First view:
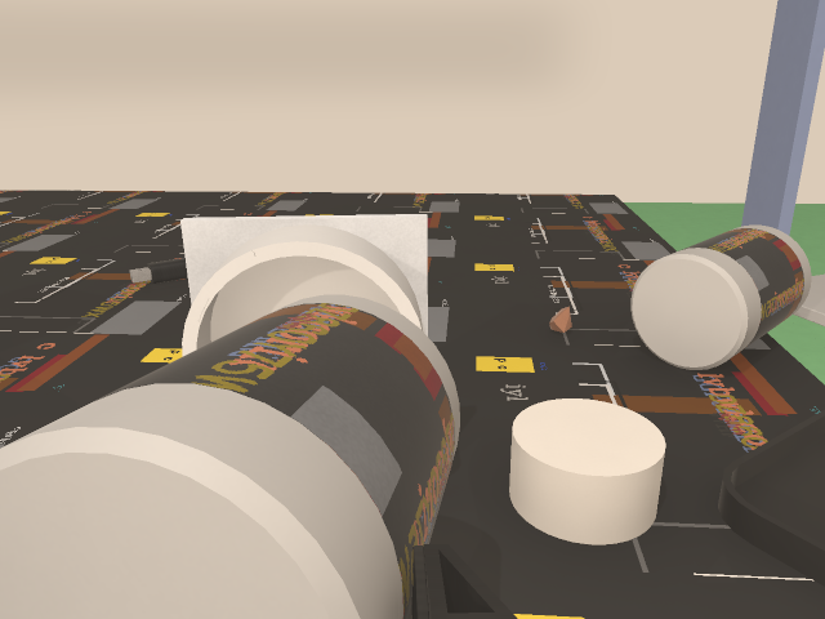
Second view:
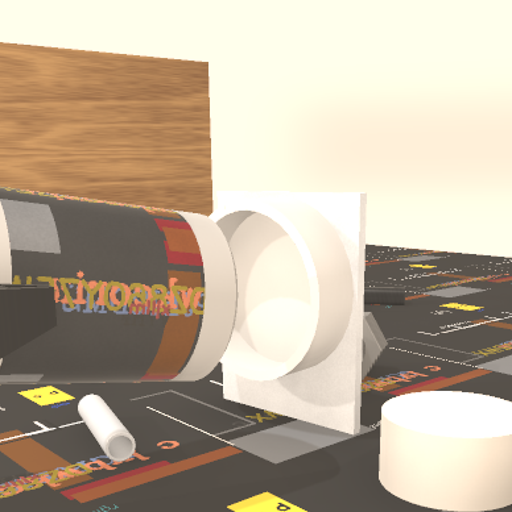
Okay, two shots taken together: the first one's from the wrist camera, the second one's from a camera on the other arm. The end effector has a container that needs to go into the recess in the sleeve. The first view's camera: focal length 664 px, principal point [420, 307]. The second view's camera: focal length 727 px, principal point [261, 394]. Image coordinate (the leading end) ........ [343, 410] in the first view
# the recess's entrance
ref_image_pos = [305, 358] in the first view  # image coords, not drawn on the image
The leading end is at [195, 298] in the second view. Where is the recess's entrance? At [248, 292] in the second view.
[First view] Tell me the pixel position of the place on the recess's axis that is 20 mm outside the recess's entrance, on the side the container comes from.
[296, 389]
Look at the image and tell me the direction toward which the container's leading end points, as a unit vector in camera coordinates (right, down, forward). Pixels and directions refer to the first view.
[0.16, -0.18, 0.97]
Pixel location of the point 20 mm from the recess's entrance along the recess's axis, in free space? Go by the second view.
[211, 299]
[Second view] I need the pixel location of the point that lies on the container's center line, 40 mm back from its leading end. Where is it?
[83, 292]
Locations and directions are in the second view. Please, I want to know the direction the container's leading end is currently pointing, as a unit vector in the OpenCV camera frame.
[0.81, -0.03, 0.58]
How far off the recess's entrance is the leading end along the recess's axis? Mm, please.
40 mm
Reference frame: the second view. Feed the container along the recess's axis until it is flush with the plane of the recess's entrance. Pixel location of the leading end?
[274, 284]
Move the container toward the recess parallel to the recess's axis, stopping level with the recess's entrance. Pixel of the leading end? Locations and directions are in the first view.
[351, 343]
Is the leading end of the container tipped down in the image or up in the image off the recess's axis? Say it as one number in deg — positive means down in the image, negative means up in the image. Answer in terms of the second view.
12
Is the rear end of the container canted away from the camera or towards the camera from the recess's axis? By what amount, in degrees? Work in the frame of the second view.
away, 10 degrees
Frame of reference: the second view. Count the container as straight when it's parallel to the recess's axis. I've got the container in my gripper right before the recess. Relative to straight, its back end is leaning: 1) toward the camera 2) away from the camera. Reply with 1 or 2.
2
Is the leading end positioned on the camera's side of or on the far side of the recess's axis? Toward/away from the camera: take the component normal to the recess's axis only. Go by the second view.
camera's side
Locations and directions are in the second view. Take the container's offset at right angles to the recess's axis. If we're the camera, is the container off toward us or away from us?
toward us
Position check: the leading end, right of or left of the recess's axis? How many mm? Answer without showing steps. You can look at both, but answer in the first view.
right, 12 mm
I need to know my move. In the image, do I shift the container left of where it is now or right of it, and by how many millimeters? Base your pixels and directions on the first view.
Left of it, 12 mm
